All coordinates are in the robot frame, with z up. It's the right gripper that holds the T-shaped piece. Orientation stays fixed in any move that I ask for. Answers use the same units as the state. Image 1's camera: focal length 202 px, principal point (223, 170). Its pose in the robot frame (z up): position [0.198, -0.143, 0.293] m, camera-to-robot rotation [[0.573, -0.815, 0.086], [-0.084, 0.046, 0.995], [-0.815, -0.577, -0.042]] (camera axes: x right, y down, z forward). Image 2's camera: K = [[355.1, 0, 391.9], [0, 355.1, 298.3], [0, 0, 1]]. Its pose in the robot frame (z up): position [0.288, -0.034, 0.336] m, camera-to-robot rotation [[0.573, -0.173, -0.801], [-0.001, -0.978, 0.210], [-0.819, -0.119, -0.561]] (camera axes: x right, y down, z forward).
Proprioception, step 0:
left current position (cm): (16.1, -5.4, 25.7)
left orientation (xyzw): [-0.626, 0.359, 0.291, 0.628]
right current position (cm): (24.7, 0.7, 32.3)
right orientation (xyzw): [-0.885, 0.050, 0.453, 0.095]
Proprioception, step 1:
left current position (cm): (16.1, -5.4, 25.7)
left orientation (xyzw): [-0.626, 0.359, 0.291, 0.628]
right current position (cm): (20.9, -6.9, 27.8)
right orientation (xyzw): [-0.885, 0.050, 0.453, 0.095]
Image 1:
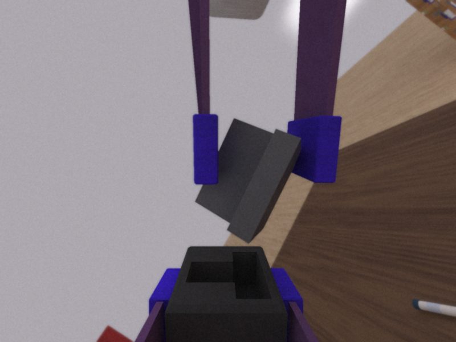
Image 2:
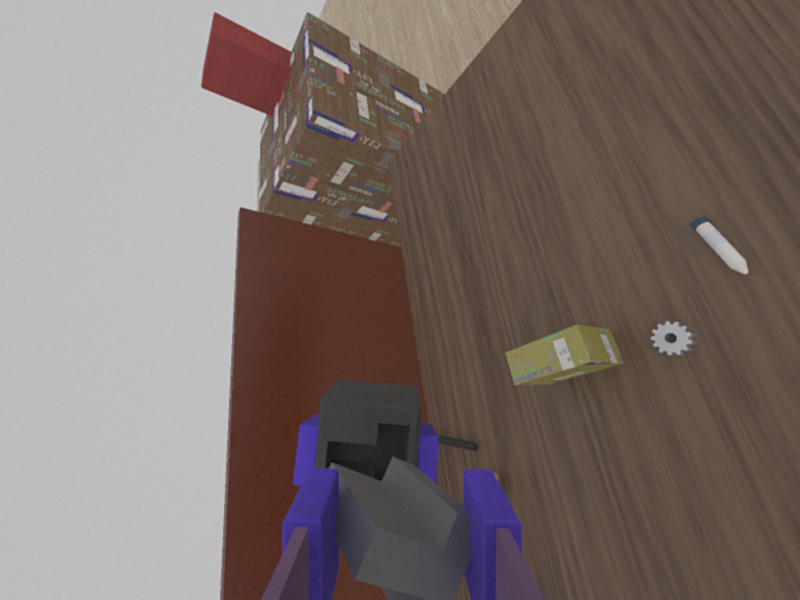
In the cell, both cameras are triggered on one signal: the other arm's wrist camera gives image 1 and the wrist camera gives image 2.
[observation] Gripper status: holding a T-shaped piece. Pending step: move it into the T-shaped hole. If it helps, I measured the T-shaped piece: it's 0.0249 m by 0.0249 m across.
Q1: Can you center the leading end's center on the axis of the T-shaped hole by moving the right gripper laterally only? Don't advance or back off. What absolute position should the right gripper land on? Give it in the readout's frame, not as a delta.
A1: (20.9, -6.9, 27.8)
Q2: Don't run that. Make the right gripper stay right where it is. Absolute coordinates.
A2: (20.9, -6.9, 27.8)
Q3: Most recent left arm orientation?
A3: [-0.626, 0.359, 0.291, 0.628]
